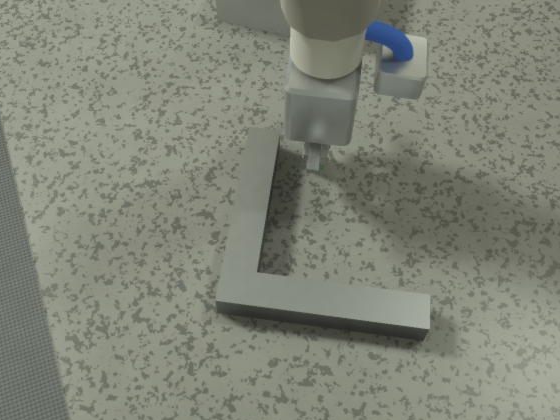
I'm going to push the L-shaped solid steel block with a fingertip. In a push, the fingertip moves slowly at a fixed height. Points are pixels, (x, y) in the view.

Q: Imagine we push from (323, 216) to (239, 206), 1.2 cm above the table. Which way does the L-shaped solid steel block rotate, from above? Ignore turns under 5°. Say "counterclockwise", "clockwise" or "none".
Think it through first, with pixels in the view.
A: In the view, it goes mostly left.
The center of mass is at (288, 254).
The push's line passes above the center of mass.
Pushing left, above the center of mass, turns it counterclockwise.
Answer: counterclockwise
